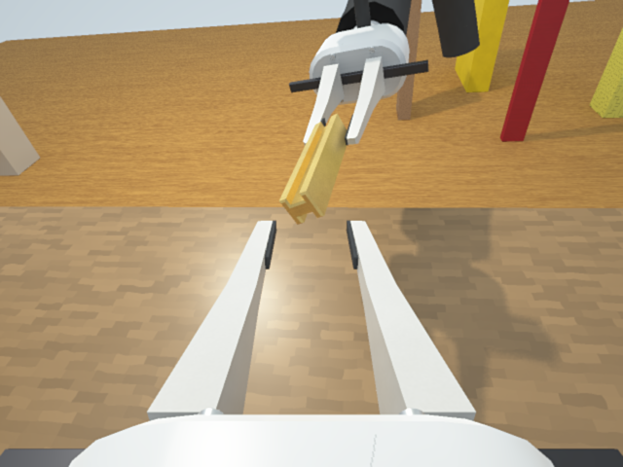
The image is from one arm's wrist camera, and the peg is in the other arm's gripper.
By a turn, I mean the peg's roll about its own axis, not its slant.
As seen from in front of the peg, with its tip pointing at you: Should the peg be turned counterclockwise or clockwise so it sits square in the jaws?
Clockwise
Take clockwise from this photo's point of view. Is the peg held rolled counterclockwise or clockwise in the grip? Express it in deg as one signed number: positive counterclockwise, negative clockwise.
19
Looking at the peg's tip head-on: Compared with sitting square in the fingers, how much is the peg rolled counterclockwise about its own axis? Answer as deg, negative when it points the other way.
19
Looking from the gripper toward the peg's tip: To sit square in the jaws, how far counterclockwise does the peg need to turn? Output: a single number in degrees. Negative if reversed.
19
